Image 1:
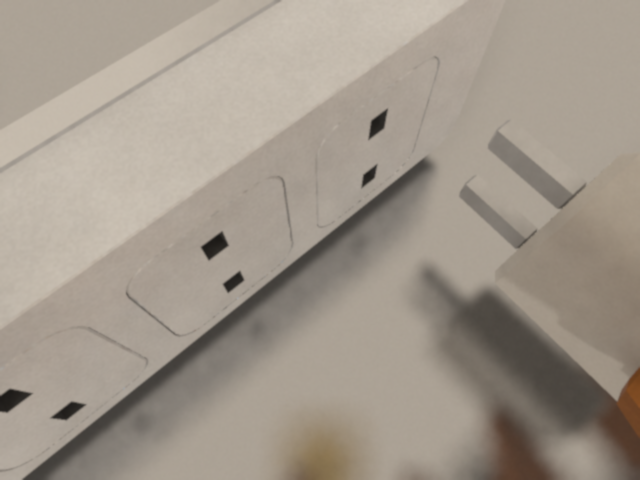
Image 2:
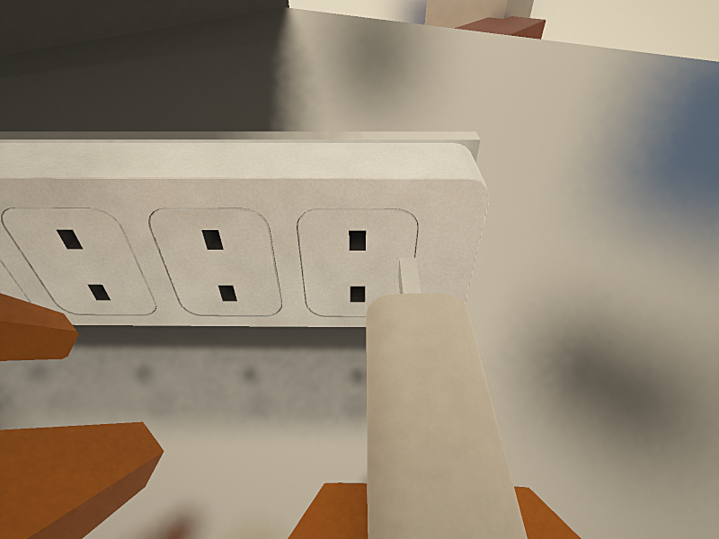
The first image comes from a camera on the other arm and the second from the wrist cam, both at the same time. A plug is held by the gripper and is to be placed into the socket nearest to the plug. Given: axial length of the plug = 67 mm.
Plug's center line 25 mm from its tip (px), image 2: [412, 377]
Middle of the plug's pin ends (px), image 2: [404, 297]
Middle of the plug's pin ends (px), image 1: [480, 161]
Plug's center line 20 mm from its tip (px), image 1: [552, 224]
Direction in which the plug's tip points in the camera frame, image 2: [0.02, -0.66, 0.75]
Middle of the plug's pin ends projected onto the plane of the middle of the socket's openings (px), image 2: [399, 251]
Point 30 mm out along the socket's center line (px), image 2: [356, 343]
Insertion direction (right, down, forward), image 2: [0.02, -0.64, 0.77]
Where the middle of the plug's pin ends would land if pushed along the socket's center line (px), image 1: [415, 105]
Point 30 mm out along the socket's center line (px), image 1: [467, 240]

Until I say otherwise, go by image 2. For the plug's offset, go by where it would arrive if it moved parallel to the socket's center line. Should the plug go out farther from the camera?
Yes

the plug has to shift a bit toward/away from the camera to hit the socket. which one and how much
away, 6.0 mm
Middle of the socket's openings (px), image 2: [357, 268]

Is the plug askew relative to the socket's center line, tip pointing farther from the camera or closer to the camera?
Closer
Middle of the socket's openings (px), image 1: [373, 152]
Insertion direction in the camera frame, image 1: [-0.66, -0.69, 0.31]

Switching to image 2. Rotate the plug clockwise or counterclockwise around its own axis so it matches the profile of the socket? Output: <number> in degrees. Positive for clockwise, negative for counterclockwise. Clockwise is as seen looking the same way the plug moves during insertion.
0.9

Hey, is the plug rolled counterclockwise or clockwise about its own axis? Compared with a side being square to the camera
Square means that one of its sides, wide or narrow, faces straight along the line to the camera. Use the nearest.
Clockwise
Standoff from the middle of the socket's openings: 19.8 mm

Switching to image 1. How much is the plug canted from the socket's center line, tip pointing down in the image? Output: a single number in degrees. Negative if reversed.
-0.8

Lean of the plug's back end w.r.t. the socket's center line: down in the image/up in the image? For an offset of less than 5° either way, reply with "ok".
ok
